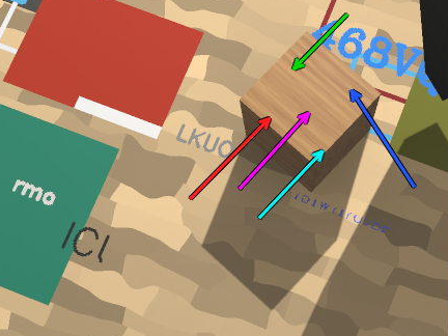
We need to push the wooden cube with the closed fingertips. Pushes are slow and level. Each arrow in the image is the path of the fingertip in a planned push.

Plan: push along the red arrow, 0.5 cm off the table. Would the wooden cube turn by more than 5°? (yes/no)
yes
